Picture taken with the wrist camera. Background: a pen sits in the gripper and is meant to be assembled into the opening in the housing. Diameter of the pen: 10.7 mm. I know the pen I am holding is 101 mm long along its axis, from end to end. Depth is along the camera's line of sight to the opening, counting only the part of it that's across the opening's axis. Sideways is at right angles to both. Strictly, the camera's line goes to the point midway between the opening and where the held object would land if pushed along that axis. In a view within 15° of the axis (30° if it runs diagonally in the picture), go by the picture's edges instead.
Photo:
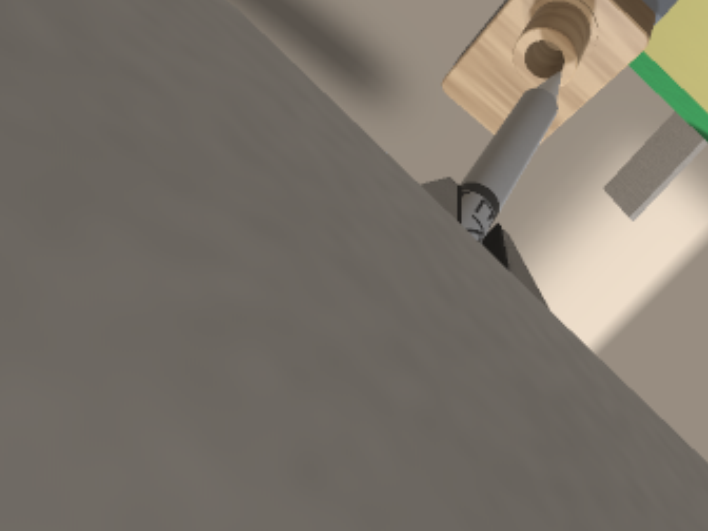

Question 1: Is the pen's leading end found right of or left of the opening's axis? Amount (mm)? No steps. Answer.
right, 6.0 mm
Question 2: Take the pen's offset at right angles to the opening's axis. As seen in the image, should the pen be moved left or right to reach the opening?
Left
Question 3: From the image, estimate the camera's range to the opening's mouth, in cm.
20.7 cm
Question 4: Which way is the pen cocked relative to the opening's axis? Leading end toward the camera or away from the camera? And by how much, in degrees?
away, 1 degree
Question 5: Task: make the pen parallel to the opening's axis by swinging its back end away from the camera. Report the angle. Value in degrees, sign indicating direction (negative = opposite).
+1
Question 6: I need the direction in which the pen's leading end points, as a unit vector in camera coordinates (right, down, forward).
[0.35, -0.59, 0.72]
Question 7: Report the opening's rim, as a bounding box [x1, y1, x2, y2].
[524, 40, 564, 78]
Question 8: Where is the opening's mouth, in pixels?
(544, 59)
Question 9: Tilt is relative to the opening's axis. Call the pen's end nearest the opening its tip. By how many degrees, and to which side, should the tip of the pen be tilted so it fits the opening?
3° to the left
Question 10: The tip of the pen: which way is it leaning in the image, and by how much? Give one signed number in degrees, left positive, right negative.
-3°
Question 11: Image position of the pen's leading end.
(560, 73)
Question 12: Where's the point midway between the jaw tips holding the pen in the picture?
(463, 221)
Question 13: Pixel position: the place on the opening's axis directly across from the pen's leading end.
(540, 66)
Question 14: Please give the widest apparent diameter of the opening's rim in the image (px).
41 px
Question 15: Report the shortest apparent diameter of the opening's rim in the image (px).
37 px
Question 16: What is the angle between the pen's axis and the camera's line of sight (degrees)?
29 degrees
